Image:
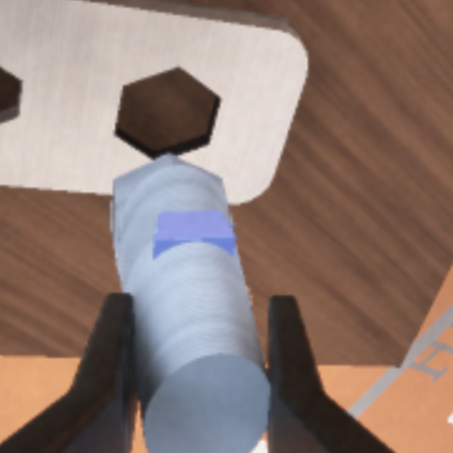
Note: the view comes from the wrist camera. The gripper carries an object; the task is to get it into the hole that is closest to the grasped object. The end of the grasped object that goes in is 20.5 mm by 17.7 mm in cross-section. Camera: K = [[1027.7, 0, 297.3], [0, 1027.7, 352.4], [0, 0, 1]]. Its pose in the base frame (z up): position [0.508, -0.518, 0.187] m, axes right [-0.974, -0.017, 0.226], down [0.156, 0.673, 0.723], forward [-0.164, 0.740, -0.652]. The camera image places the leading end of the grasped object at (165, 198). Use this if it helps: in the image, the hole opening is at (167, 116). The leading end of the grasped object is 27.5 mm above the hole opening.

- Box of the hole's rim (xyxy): [114, 68, 220, 161]
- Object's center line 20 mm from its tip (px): (182, 288)
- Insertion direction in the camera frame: [-0.23, -0.72, 0.65]
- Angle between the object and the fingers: 25 degrees
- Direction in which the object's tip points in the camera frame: [-0.21, -0.77, 0.60]
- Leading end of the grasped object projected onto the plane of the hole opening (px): (144, 104)
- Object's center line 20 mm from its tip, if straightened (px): (184, 280)
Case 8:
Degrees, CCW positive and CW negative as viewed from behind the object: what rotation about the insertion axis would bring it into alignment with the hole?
-9°
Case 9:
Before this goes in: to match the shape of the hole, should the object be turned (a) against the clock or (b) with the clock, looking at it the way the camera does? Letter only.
b
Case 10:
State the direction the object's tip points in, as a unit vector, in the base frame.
[-0.02, -0.07, -1.00]
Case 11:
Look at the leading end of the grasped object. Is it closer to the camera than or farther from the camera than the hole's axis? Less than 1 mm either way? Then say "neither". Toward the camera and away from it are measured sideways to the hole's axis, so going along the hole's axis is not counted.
Closer
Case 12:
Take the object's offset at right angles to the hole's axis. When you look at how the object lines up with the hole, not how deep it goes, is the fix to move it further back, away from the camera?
Yes
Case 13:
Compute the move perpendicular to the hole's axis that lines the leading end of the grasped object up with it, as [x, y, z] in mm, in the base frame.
[-4.1, 3.1, 0.0]
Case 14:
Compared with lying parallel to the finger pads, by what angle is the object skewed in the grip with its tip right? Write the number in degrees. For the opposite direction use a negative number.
-10
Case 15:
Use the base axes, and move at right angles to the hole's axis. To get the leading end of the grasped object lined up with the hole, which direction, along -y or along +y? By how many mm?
3 mm +y
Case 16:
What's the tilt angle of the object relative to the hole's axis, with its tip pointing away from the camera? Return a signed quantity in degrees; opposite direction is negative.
-4
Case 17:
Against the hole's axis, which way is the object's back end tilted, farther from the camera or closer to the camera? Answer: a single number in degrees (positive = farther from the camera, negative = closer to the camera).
4
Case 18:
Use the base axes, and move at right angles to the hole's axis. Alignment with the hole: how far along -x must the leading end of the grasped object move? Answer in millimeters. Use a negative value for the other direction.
4
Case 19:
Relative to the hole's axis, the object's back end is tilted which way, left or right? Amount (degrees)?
1 degree left
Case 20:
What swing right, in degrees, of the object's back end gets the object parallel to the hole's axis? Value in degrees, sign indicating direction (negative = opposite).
1
